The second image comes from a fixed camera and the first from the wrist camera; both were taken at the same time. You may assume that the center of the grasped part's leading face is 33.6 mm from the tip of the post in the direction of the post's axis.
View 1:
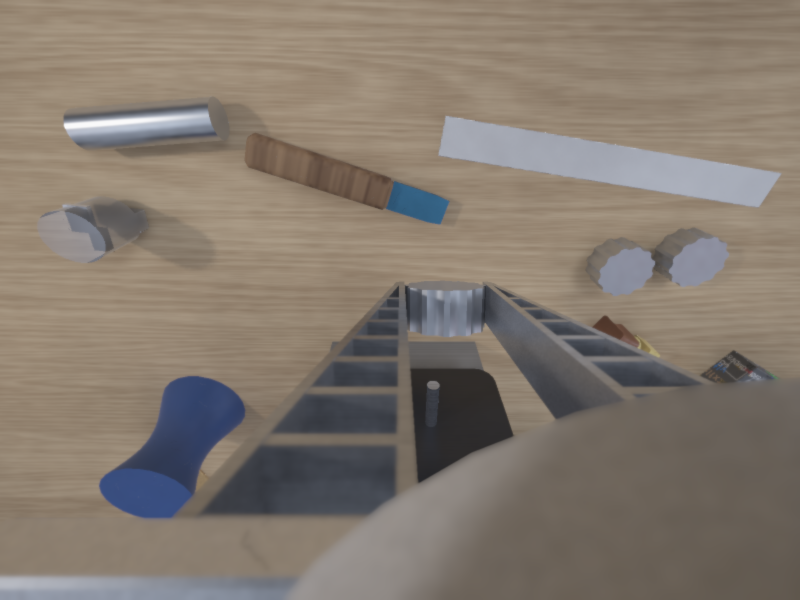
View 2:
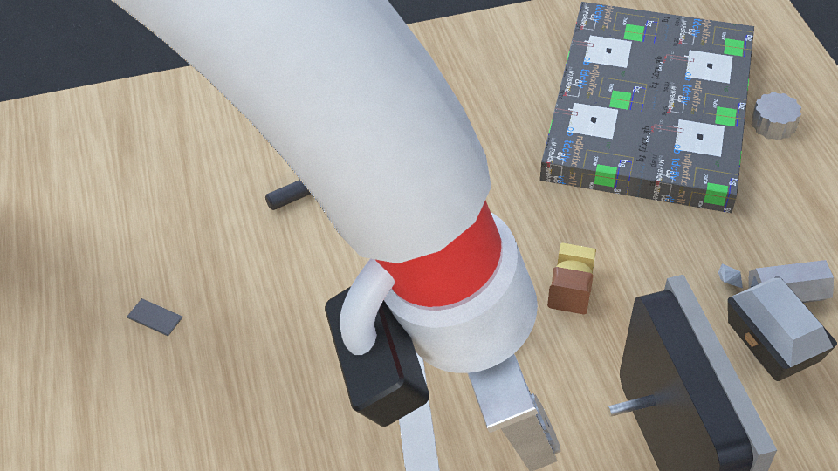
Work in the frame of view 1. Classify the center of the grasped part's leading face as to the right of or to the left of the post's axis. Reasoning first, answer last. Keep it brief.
Leading end at (443,326), post at (433,385)
Gap along the axis ≈ 33.6 mm
Pushed straight on, it lands at (439,385)
Its miss has a component of 6.1 px right
Scale that way ≈ 2.14 px/mm
Offset = 6.1 / 2.14 = 2.9 mm
Answer: right

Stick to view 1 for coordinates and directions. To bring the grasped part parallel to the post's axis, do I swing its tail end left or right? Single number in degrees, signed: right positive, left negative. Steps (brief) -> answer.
Leading end at (443,326)
10 mm back along its center line: (444,302)
If it were straight, that would be at (445,305)
The difference has a component of 1.3 px left
At about 2.45 px/mm, that's 1.3 / 2.45 = 0.5 mm
Its tail end leans asin(0.5 / 10) = 3° that way, so its leading end points right
Answer: +3

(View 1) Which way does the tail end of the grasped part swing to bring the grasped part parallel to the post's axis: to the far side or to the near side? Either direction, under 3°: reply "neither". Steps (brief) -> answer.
If it were straight, the grasped part would be seen about 56° from end-on
It's seen about 76° from end-on
Its tail end leans 76 - 56 = 20° to the far side, so its leading end points to the near side
Answer: near side
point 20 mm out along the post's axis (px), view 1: (435,351)
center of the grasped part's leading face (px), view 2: (547,422)
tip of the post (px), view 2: (609,411)
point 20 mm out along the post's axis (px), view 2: (573,420)
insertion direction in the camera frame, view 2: [0.96, -0.22, 0.15]
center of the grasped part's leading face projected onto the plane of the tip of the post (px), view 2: (607,406)

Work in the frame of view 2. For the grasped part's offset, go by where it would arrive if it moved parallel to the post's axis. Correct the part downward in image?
Yes

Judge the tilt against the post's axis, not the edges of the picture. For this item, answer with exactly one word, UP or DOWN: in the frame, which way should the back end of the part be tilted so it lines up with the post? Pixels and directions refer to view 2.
UP
